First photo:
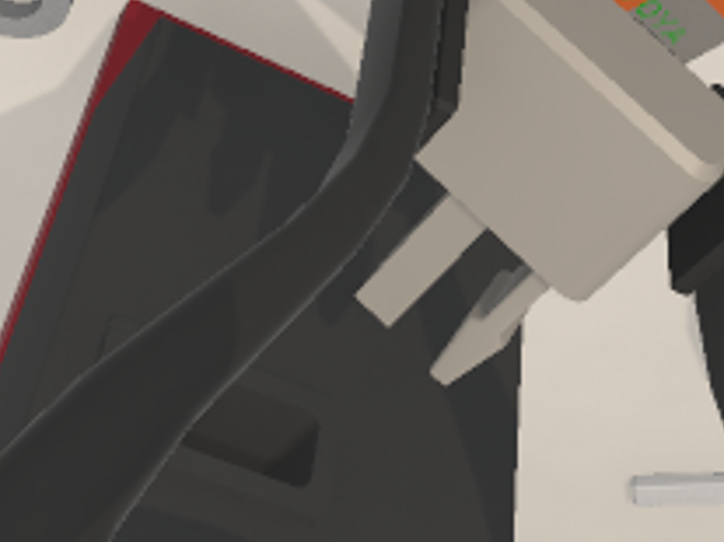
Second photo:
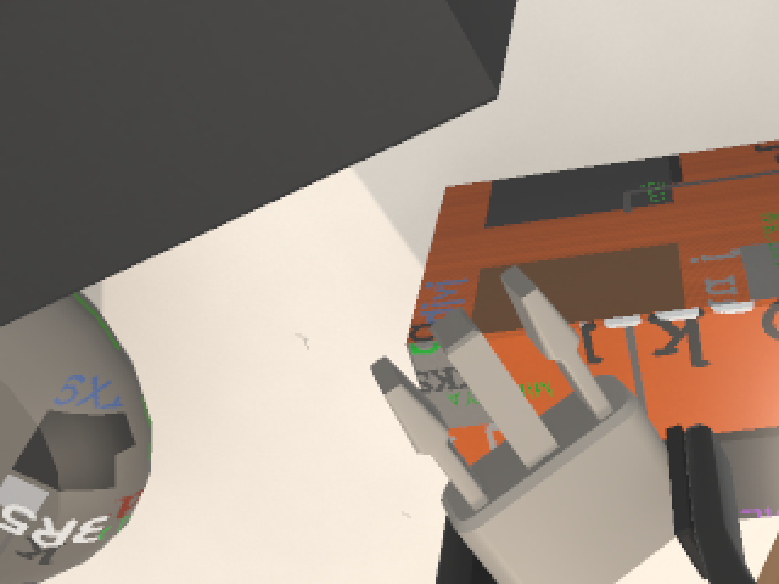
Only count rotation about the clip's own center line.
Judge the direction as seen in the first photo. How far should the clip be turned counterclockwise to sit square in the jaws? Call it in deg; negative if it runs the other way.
26

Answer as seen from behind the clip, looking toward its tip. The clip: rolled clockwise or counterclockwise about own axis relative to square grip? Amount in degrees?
Clockwise, 26 deg

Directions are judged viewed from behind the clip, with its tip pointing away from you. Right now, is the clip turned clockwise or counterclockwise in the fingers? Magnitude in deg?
Clockwise, 26 deg
